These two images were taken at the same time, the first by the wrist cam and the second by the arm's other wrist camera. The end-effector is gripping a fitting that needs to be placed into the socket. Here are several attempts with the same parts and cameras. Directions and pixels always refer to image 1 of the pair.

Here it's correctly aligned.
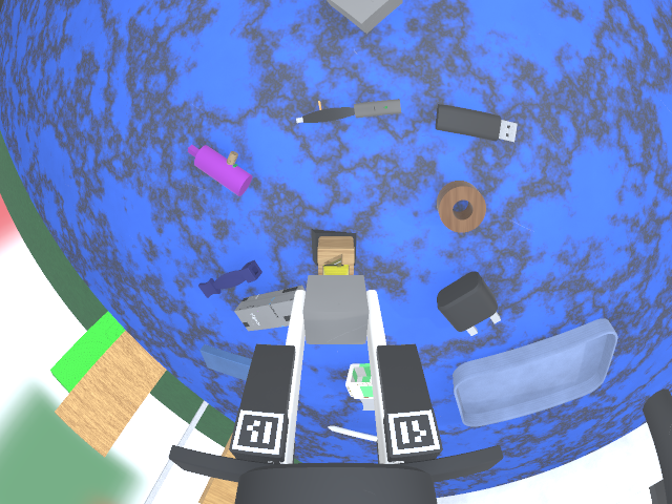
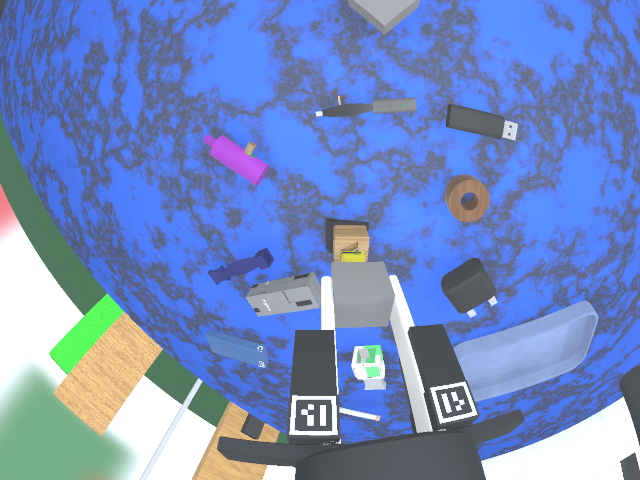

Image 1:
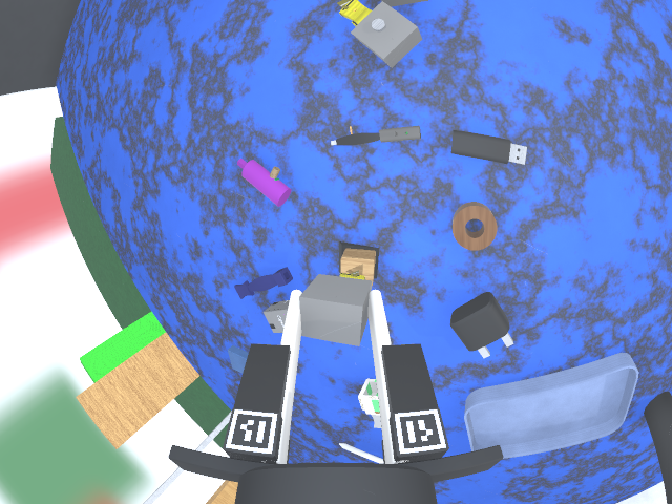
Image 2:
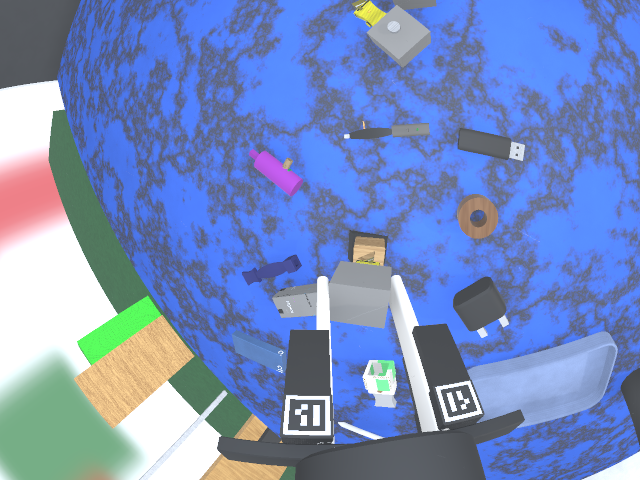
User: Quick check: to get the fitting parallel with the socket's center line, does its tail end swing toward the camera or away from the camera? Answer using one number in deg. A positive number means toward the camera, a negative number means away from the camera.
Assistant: -3.7
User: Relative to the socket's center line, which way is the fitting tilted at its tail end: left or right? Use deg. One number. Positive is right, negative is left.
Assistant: -4.8

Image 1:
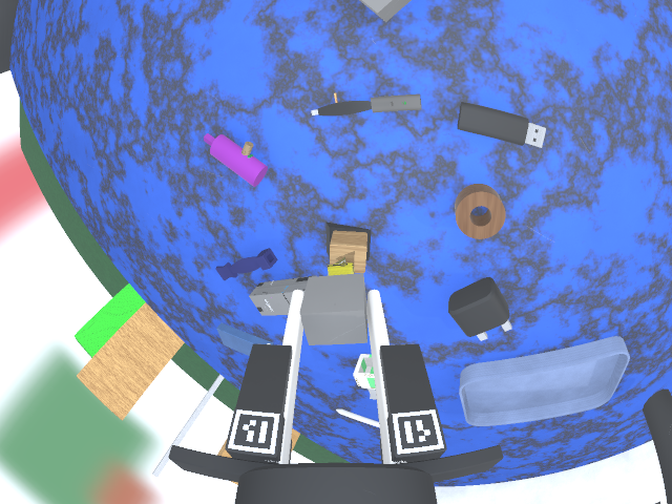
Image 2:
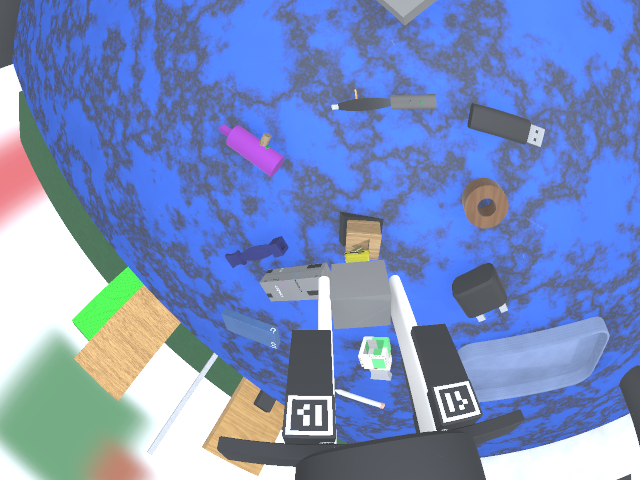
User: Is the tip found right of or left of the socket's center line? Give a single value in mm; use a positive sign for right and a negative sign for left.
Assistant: -3.8
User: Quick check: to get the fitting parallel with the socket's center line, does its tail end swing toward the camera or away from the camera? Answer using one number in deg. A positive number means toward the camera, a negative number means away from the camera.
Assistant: -4.6
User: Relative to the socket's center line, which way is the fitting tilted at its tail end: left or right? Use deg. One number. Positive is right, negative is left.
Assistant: 2.0

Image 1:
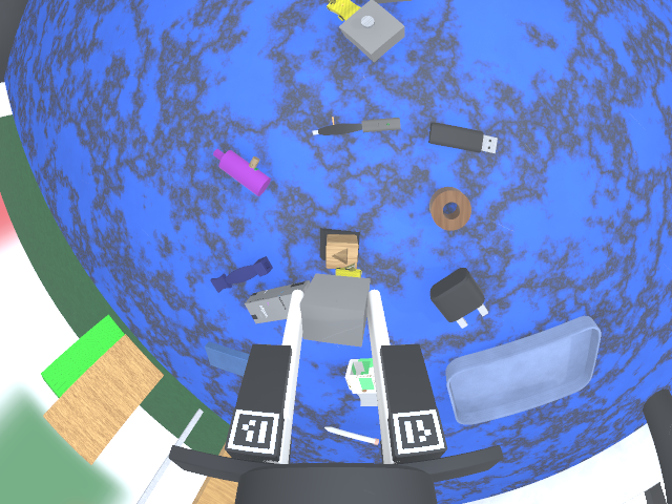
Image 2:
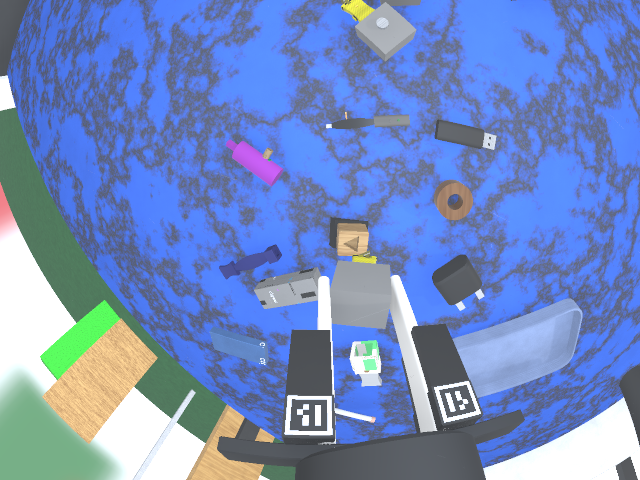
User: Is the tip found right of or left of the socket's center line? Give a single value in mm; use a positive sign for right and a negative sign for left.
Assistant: 5.0
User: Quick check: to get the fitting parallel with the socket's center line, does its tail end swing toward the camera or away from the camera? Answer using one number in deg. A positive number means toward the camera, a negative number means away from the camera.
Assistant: -1.0
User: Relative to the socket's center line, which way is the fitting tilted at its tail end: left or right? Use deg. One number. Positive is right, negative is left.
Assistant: -11.1

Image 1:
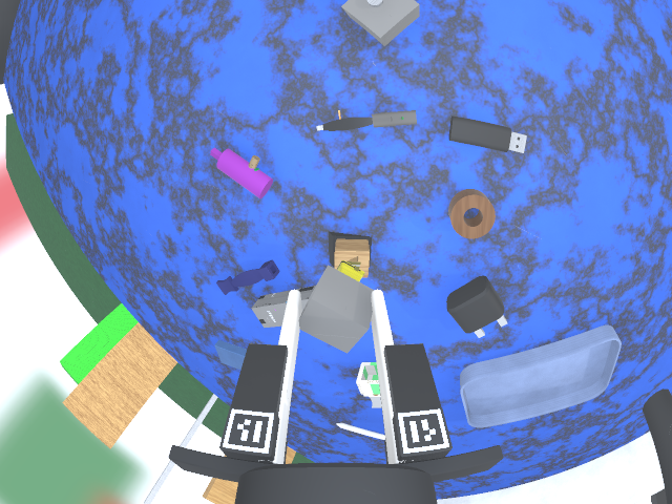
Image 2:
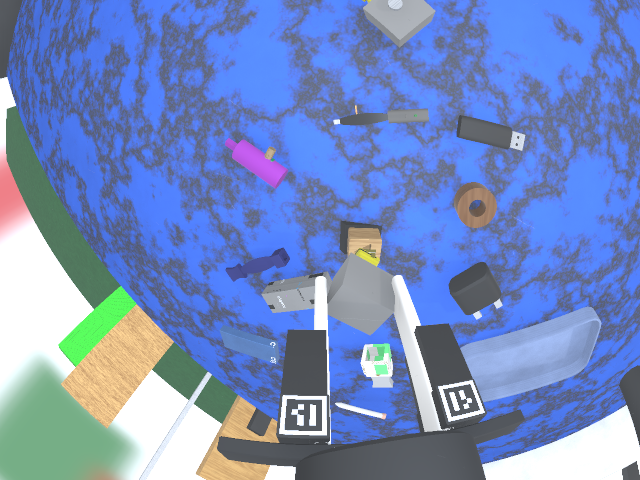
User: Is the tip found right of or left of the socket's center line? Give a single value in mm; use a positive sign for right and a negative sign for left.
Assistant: 0.6
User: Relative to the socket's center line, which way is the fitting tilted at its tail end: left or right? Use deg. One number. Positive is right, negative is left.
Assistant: -10.6
